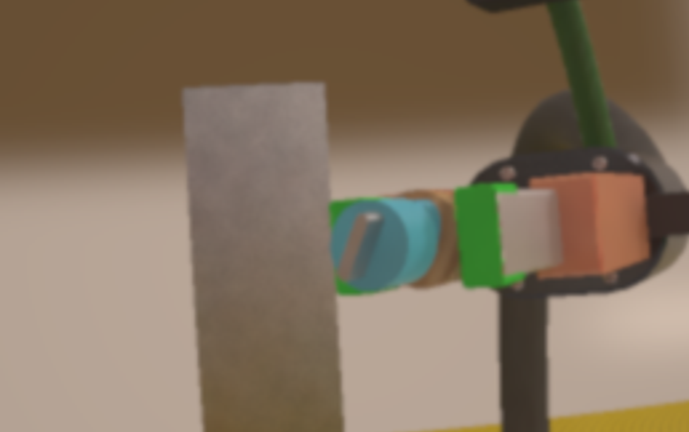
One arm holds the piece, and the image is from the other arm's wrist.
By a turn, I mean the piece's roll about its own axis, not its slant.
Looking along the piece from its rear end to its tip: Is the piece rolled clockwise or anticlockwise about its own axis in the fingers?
anticlockwise
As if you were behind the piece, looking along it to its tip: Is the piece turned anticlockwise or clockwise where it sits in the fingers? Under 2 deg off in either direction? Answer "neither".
anticlockwise
